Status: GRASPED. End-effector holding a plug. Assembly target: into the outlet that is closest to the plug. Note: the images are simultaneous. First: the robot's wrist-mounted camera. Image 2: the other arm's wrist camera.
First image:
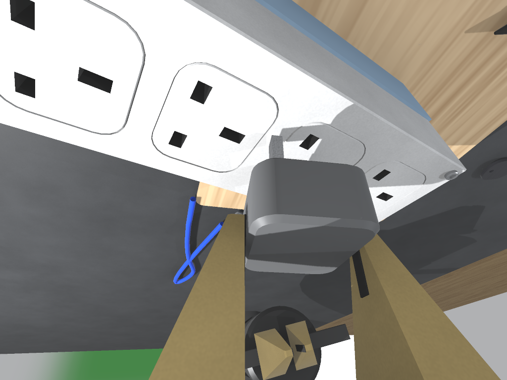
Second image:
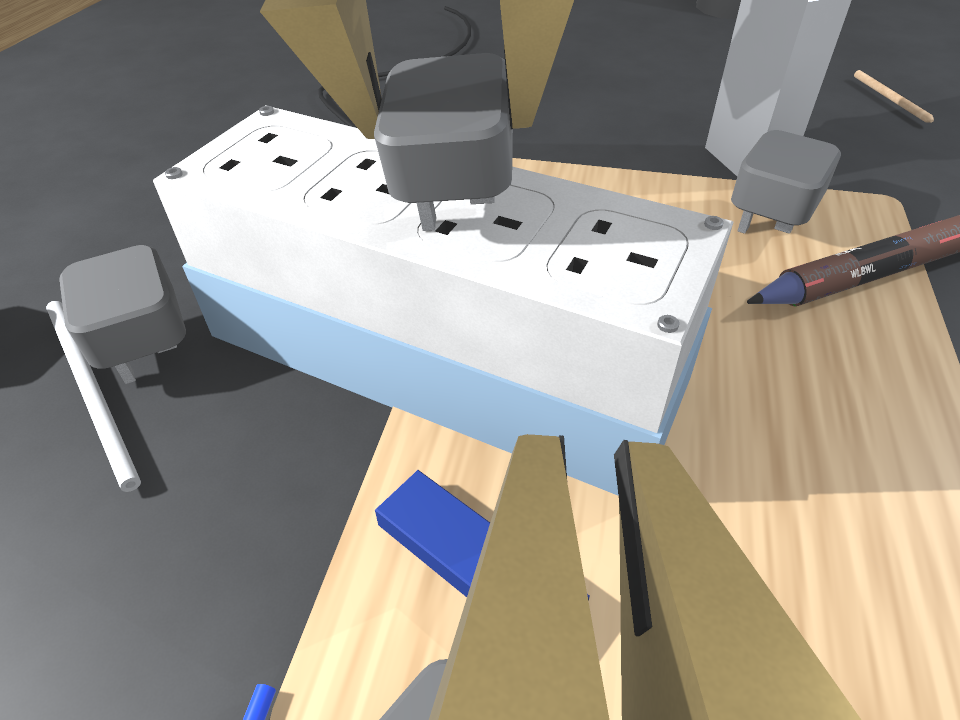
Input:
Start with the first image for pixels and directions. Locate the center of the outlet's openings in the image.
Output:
(309, 166)

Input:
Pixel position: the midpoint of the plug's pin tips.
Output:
(292, 161)

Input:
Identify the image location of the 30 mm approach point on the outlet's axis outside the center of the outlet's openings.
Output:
(326, 225)

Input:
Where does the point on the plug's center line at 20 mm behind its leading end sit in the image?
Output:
(296, 202)

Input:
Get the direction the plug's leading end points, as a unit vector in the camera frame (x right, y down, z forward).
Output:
[0.01, -0.82, 0.57]

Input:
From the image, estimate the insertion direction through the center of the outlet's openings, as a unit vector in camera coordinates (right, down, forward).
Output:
[-0.09, -0.78, 0.62]

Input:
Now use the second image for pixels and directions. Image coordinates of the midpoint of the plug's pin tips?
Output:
(460, 202)

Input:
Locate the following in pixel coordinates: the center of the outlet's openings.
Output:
(487, 217)

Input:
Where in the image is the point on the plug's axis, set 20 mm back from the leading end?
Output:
(452, 150)

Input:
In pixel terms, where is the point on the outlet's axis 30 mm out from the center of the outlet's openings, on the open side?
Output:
(486, 133)

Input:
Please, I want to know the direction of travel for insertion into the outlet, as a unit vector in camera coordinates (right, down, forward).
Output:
[0.02, 0.69, 0.73]

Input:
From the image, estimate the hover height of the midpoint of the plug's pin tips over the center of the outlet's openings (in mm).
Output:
2.2

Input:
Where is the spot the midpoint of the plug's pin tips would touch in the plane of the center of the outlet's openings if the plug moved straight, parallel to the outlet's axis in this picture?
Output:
(460, 208)

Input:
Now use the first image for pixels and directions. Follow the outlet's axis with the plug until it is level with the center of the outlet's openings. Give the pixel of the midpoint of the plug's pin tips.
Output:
(291, 157)

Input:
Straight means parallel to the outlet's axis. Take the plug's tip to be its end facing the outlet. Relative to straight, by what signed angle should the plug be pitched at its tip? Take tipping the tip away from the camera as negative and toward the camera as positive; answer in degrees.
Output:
-2.2°

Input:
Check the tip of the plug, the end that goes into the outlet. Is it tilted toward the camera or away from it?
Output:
Toward the camera

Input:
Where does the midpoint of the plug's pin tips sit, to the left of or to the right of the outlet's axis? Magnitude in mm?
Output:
6.1 mm left

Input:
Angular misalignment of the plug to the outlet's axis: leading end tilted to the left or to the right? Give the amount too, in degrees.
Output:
6.6° right

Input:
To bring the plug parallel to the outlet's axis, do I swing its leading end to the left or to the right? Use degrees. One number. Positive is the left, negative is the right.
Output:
6.6

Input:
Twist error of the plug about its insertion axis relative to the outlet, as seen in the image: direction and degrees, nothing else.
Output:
counterclockwise 24.3°

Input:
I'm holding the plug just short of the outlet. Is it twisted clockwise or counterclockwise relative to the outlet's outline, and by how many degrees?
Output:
Counterclockwise, 24.3 degrees.

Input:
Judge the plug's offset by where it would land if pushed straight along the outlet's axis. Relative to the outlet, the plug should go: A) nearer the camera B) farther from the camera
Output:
B

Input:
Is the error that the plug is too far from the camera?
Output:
No

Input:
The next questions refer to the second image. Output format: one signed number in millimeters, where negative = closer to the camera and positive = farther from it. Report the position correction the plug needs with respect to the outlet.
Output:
-5.7

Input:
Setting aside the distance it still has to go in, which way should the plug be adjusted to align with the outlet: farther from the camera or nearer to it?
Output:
Nearer
